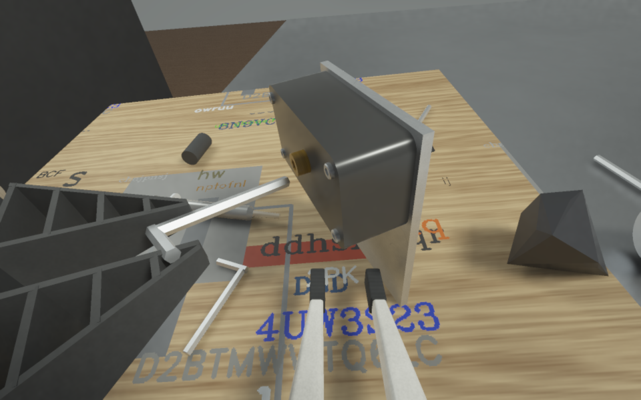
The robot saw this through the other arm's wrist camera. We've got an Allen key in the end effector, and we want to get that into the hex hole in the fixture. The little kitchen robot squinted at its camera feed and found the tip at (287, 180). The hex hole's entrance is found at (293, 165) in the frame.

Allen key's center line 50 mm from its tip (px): (155, 233)
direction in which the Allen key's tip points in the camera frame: [0.75, -0.35, 0.55]
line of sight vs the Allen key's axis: 60°
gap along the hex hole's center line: 3.6 mm
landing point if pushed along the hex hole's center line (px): (295, 178)
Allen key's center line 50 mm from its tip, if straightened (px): (156, 224)

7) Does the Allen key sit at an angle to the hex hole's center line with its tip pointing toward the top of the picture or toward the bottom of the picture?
up

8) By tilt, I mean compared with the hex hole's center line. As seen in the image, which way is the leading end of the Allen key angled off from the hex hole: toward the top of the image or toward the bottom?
top

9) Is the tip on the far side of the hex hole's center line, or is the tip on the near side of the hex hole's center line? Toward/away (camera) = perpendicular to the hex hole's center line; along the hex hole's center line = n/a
far side

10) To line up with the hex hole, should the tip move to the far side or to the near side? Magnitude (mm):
near side, 4.4 mm

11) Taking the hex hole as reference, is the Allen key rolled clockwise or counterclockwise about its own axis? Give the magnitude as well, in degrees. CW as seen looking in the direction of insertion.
Hard to tell from this view: somewhere between 7° counterclockwise and 48° counterclockwise. A closer look or another angle would help.

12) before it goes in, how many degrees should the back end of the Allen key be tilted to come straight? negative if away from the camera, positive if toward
-21°
